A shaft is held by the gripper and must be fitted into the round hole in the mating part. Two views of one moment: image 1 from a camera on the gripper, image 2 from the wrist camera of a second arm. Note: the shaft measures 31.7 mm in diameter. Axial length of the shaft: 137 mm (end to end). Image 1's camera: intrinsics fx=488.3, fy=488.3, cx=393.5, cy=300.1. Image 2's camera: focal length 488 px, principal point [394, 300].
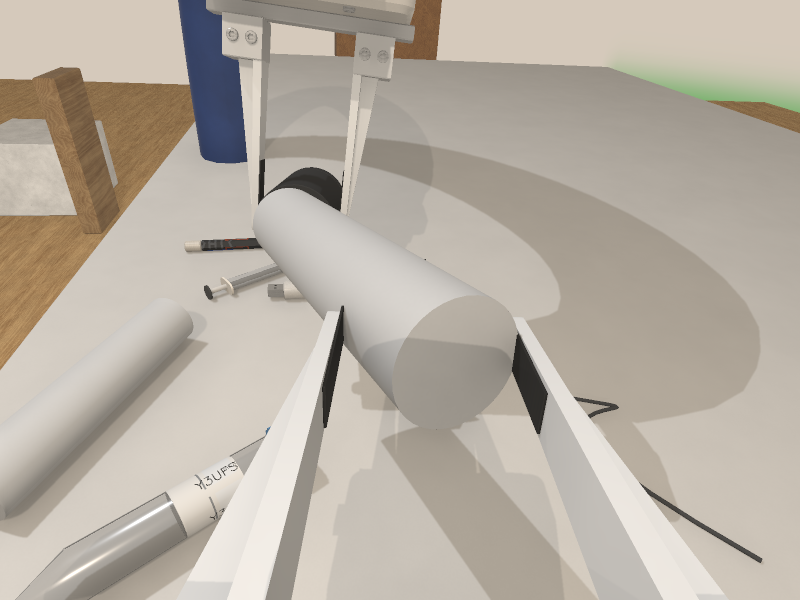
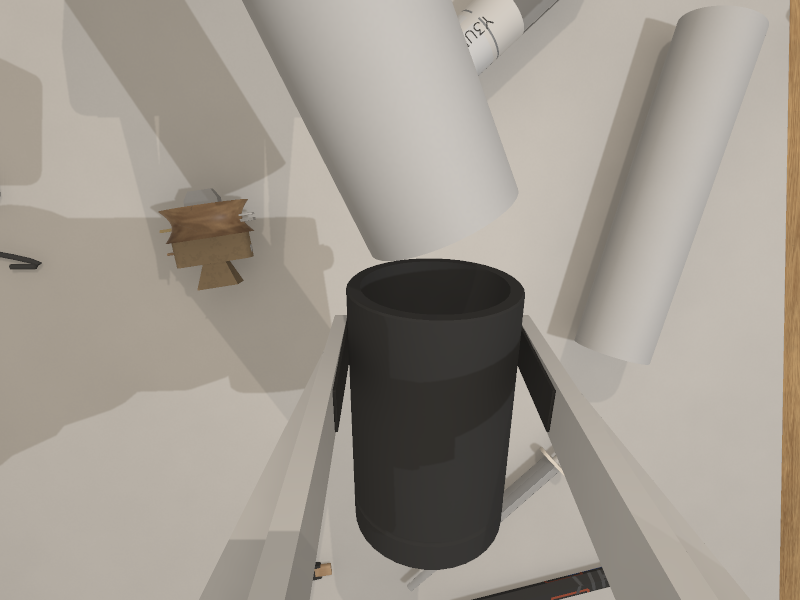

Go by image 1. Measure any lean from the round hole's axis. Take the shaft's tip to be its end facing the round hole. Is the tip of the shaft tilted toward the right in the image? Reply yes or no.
no
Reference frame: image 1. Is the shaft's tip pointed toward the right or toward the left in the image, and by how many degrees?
Toward the left, 25°
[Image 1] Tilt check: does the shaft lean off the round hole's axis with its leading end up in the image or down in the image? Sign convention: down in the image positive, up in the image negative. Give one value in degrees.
-1
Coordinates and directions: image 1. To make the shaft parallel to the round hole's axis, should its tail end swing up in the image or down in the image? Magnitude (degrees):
up, 1°
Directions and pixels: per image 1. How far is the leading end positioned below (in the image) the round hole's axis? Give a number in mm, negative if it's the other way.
-4.6
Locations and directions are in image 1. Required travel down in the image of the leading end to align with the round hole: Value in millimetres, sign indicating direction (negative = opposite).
+4.6
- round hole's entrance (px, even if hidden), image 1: [295, 225]
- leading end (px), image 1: [289, 223]
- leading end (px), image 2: [441, 219]
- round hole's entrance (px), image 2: [434, 284]
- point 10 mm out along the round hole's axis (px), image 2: [435, 240]
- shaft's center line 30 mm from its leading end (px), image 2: [377, 70]
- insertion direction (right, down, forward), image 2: [0.00, 0.92, 0.38]
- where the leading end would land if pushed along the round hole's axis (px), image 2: [438, 291]
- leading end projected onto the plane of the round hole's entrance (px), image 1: [294, 216]
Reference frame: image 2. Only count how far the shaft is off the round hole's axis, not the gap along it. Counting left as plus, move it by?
1.0 mm
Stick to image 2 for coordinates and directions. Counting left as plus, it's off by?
-1.0 mm
